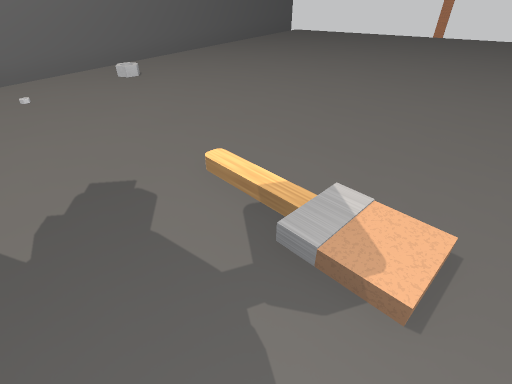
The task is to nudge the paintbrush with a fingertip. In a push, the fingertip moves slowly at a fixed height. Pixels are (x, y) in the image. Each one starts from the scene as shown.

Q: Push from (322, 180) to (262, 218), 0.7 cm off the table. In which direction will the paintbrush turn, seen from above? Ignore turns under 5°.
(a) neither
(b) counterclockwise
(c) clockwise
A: b

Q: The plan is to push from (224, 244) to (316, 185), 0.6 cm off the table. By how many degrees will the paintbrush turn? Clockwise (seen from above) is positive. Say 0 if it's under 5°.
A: 31

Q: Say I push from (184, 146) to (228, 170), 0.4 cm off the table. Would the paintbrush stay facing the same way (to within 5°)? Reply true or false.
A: true

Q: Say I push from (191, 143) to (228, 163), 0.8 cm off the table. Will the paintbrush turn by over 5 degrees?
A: No.

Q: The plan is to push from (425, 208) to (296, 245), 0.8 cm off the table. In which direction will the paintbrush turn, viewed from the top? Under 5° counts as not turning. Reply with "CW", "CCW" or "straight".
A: CW

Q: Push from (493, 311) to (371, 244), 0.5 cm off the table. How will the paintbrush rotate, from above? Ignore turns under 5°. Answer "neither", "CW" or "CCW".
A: neither

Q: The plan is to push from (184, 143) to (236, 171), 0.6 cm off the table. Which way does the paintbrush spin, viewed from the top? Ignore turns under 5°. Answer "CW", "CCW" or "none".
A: none

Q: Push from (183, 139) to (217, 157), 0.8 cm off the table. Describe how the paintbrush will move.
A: It slides along with almost no turn.

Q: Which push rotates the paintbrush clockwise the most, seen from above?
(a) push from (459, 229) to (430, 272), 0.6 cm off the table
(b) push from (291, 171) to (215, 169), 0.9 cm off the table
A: (a)
